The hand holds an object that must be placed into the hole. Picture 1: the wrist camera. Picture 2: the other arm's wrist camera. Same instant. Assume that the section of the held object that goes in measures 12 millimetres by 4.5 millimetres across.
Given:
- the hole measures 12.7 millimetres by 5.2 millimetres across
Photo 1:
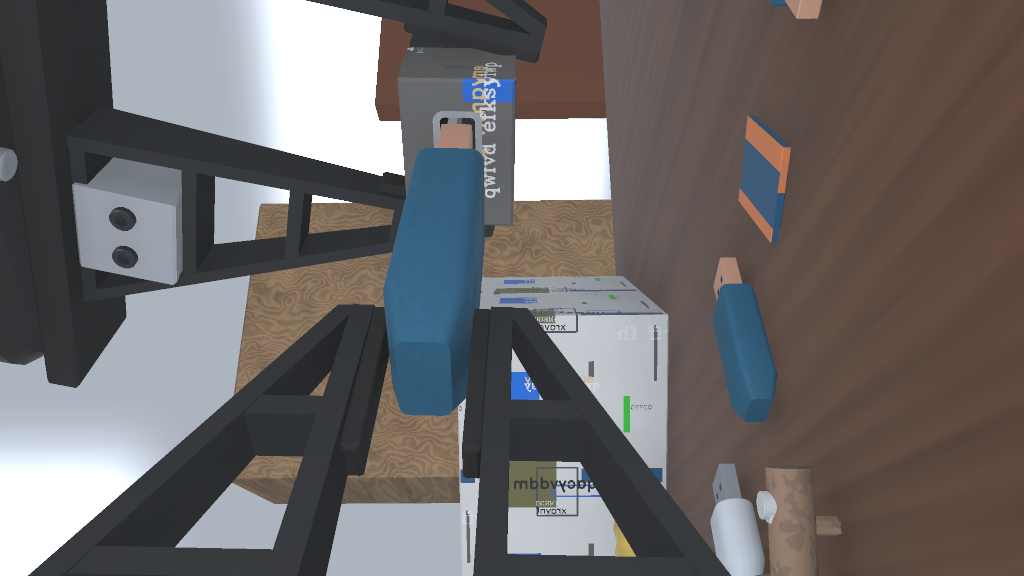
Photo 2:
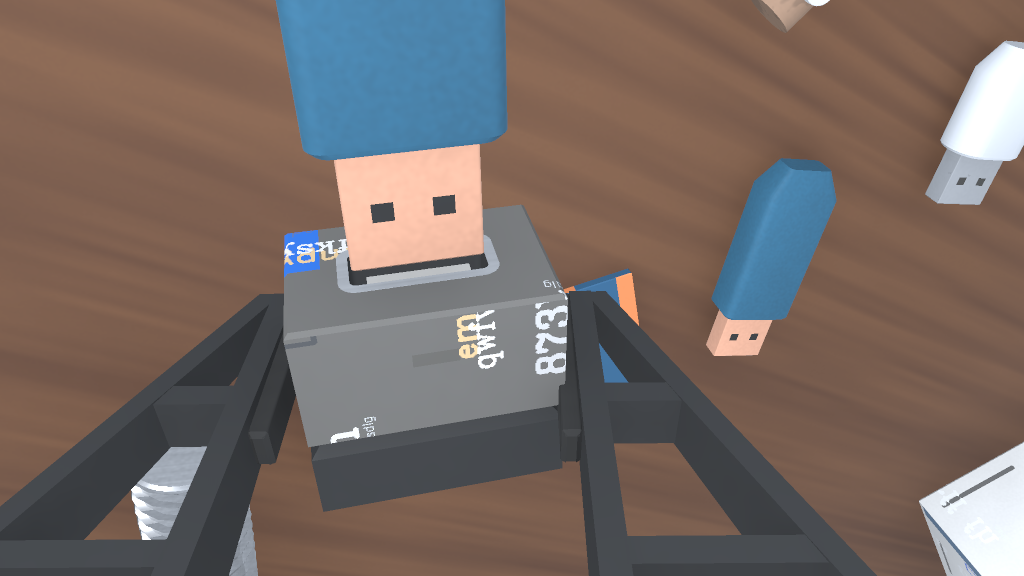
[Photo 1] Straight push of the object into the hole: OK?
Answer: Yes. It's lined up and straight, so push it straight in.
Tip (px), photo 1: (457, 160)
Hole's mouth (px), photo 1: (458, 157)
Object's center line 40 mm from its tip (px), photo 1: (432, 328)
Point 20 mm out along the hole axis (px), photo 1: (447, 226)
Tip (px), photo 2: (416, 250)
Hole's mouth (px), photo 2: (417, 261)
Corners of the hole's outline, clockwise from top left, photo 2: (346, 255), (479, 238), (489, 267), (349, 286)
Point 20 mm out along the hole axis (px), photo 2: (395, 49)
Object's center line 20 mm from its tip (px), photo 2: (394, 33)
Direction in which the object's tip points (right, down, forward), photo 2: [0.01, 0.81, 0.58]
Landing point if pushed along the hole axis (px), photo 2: (417, 261)
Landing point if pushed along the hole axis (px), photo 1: (458, 157)
